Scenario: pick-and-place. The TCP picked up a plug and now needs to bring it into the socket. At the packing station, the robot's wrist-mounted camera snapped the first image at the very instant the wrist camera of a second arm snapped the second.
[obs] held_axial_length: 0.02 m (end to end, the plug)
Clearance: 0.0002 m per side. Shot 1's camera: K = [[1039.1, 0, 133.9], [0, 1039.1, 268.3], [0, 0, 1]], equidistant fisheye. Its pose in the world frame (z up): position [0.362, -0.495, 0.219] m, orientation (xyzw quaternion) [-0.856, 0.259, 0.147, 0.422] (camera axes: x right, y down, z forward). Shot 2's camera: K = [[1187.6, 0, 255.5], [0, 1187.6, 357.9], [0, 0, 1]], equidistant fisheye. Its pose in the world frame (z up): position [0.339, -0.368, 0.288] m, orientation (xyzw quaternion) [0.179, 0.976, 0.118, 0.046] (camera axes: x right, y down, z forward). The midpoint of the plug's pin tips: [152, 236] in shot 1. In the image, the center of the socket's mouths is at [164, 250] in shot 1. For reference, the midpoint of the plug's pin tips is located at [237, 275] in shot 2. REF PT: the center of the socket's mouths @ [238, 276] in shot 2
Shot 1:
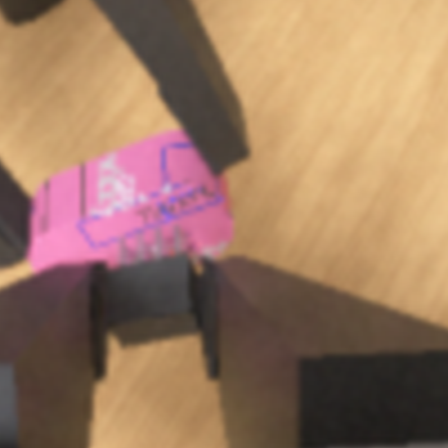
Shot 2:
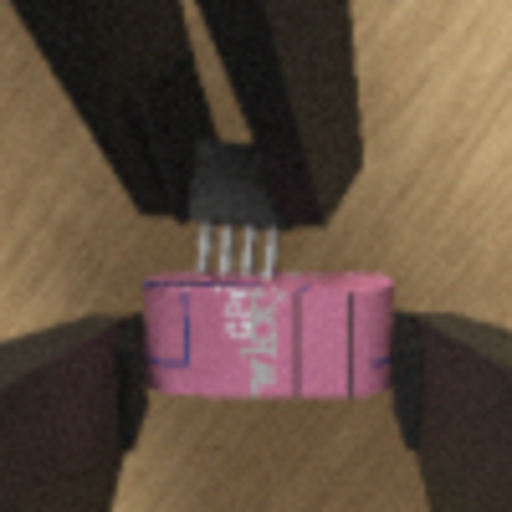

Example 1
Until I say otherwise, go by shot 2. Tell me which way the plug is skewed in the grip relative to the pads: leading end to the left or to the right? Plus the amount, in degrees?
0.3° left
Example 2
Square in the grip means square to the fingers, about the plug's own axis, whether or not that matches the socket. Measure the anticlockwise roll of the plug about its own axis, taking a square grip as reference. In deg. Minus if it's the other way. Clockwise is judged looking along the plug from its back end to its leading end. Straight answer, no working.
17.5
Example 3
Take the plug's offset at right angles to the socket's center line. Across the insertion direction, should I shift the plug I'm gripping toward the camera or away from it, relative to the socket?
I should shift it away from the camera.
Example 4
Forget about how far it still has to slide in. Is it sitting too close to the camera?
Yes
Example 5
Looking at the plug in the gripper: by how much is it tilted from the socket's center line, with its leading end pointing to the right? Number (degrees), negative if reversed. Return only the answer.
-6.4
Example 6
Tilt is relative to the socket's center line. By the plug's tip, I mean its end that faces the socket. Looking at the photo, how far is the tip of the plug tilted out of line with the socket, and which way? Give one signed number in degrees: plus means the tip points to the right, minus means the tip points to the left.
-6.4°
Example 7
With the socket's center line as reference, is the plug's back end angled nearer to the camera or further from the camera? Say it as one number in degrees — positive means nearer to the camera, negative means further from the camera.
-8.7
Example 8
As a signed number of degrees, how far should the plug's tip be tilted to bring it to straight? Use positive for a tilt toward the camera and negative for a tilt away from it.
-8.7°
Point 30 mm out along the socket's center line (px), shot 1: [172, 374]
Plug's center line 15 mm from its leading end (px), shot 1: [154, 305]
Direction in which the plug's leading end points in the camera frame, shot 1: [-0.01, -0.82, 0.57]
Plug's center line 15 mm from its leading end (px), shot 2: [246, 179]
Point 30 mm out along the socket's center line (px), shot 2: [236, 87]
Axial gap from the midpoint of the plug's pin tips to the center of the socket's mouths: 1 mm
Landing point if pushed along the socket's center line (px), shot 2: [237, 281]
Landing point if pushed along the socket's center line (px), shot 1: [152, 233]
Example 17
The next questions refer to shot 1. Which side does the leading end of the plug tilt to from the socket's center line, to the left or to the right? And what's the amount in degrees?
1.6° right
